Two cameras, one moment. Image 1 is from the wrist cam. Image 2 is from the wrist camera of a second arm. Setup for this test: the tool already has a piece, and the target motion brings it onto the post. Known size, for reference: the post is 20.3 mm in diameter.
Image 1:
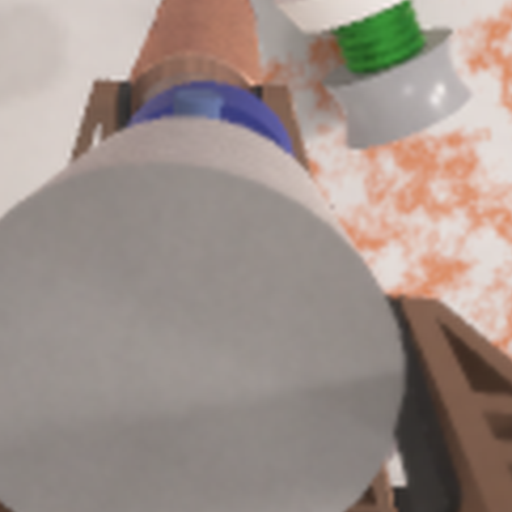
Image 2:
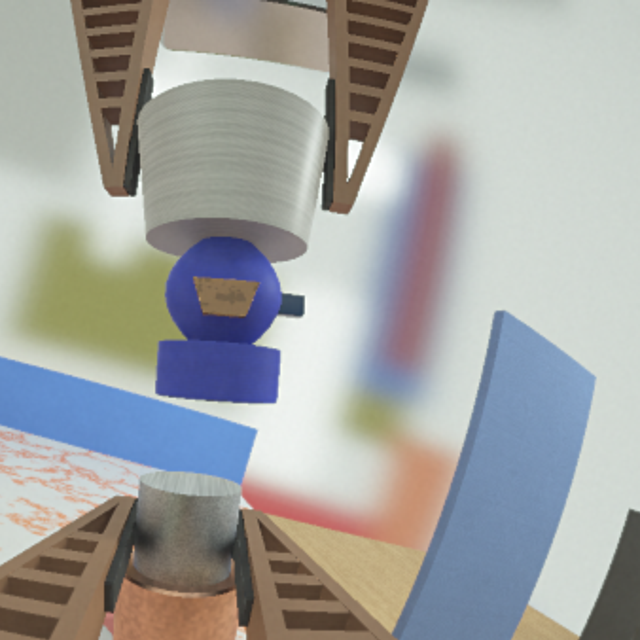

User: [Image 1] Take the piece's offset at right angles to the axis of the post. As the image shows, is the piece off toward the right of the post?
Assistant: Yes
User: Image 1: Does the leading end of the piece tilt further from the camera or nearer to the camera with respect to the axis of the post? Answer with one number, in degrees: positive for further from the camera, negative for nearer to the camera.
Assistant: -1
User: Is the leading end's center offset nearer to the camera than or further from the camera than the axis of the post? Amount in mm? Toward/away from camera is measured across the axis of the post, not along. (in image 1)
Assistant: 5 mm nearer
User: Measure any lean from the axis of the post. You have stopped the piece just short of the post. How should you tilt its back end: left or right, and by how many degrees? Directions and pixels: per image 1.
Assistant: Right, 2°
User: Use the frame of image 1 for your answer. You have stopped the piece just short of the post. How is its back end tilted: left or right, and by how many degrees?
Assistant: Left, 2°
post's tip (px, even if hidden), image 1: (186, 160)
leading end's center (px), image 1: (205, 167)
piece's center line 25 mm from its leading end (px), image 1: (193, 237)
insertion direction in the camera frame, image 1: [0.02, -0.32, 0.95]
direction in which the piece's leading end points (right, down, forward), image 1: [0.06, -0.34, 0.94]
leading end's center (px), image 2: (216, 398)
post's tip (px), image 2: (190, 482)
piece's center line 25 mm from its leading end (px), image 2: (224, 276)
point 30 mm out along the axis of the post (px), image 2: (206, 329)
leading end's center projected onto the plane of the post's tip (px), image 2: (207, 479)
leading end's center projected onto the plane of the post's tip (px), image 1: (208, 134)
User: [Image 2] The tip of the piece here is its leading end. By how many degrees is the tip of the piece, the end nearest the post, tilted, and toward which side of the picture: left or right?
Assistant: 2° to the right
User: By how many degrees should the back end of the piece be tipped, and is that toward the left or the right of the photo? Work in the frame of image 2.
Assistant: 2°, toward the right.
